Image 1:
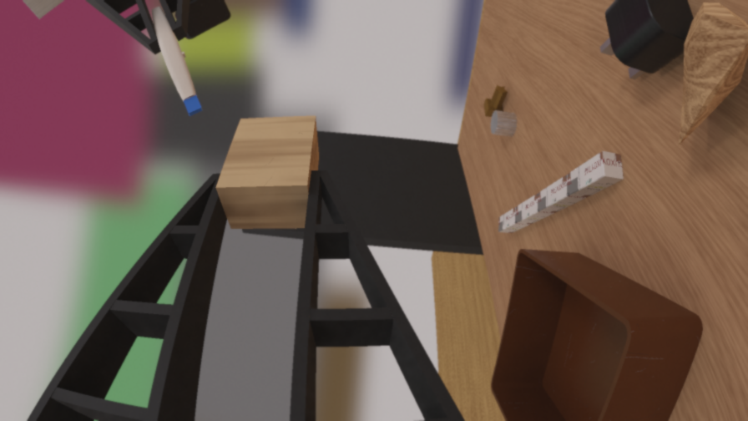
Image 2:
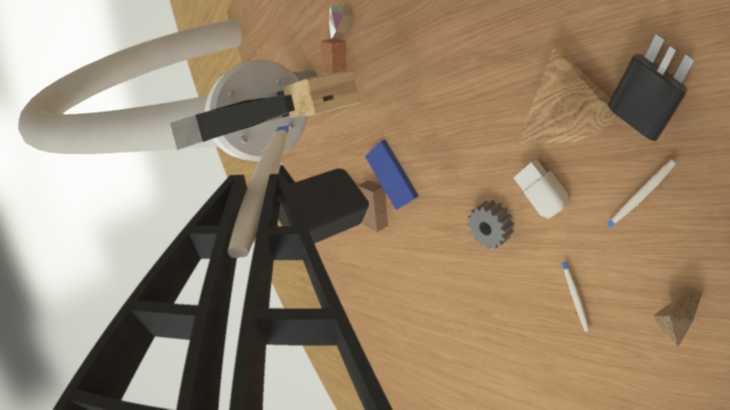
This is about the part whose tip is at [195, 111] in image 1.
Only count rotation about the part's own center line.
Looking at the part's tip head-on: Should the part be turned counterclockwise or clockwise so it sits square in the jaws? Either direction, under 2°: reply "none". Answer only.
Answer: counterclockwise
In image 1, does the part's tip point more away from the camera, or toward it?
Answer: toward
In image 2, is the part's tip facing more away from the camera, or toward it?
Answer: away
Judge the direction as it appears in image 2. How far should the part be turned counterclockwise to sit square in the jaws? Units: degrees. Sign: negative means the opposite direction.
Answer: -8.7
